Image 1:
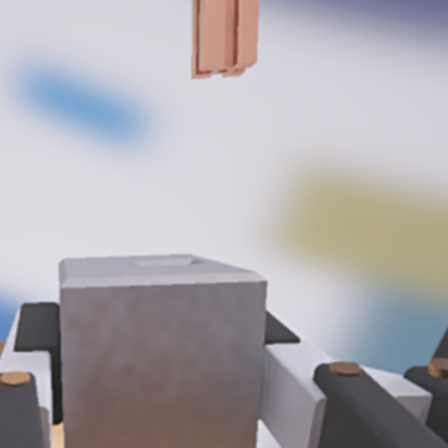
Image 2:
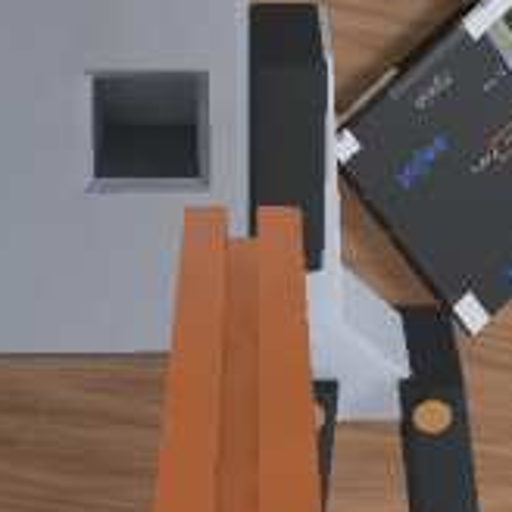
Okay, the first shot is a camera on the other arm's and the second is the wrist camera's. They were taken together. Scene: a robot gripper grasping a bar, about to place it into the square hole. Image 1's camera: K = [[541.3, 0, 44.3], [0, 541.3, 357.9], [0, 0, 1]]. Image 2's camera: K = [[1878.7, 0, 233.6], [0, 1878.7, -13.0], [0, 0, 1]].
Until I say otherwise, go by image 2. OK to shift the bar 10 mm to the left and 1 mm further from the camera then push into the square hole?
Yes. It's already straight, so go ahead.
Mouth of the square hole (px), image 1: (169, 262)
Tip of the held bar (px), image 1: (222, 71)
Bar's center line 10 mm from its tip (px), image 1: (223, 14)
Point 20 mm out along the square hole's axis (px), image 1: (171, 163)
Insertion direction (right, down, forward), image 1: [0.04, 0.97, 0.25]
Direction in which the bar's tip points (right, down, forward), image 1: [0.06, 0.97, 0.23]
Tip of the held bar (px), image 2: (242, 260)
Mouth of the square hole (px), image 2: (145, 131)
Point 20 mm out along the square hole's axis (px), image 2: (137, 197)
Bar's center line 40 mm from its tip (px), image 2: (239, 480)
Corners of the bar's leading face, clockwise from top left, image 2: (185, 206), (300, 206), (299, 314), (185, 313)
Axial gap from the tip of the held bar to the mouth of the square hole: 37 mm
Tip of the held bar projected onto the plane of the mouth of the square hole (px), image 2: (237, 126)
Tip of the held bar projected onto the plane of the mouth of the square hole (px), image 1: (214, 260)
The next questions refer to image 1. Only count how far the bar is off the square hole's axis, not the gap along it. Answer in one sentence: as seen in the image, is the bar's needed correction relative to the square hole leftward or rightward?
Its needed correction is leftward.
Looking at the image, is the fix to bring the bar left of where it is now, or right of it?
The fix is to bring it left.
